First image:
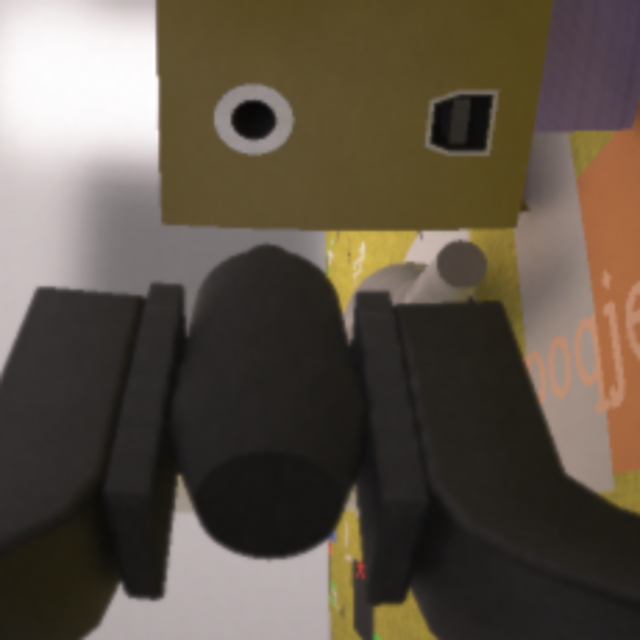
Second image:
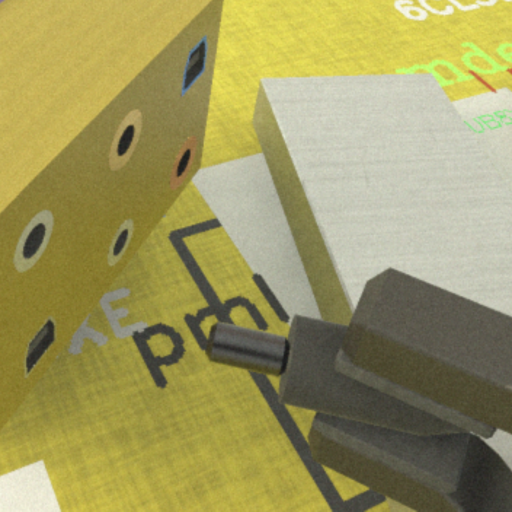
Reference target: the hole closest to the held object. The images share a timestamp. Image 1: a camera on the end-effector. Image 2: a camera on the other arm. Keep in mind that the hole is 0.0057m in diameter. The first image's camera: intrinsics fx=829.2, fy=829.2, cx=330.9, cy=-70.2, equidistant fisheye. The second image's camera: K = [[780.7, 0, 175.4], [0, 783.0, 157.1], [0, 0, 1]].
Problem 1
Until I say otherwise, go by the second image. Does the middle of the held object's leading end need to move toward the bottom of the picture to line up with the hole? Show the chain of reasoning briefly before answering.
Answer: Leading end at (208, 340), hole at (34, 240)
Gap along the axis ≈ 29.3 mm
Pushed straight in, it lands at (31, 254)
Its miss has a component of 13.6 px toward the bottom of the picture
Scale that way ≈ 6.9 px/mm
Offset = 13.6 / 6.9 = 2.0 mm
Answer: no
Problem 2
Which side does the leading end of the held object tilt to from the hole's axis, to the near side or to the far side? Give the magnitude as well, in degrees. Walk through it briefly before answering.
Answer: If it were straight, the held object would be seen about 80° from end-on
It's seen about 90° from end-on
Its back end leans 90 - 80 = 10° to the far side, so its leading end points to the near side
Answer: near side, 10°
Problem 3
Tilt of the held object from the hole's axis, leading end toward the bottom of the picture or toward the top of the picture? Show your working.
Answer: Leading end at (208, 340)
10 mm back along its center line: (280, 356)
If it were straight, that would be at (275, 372)
The difference has a component of 16.7 px toward the top of the picture
At about 7.57 px/mm, that's 16.7 / 7.57 = 2.2 mm
Its back end leans asin(2.2 / 10) = 13° that way, so its leading end points toward the bottom of the picture
Answer: down
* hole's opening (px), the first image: (253, 119)
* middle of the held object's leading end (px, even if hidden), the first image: (267, 268)
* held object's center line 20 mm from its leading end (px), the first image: (267, 367)
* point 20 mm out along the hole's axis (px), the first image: (247, 206)
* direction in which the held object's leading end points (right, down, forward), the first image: [-0.07, 0.04, 1.00]
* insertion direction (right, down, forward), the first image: [-0.05, -0.24, 0.97]
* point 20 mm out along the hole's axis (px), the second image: (153, 297)
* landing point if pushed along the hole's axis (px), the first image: (270, 126)
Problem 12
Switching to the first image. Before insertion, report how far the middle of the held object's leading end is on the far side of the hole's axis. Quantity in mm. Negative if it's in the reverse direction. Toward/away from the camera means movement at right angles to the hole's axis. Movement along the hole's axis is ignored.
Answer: 0.9
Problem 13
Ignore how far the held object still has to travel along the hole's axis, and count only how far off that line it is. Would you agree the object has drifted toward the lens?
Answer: No
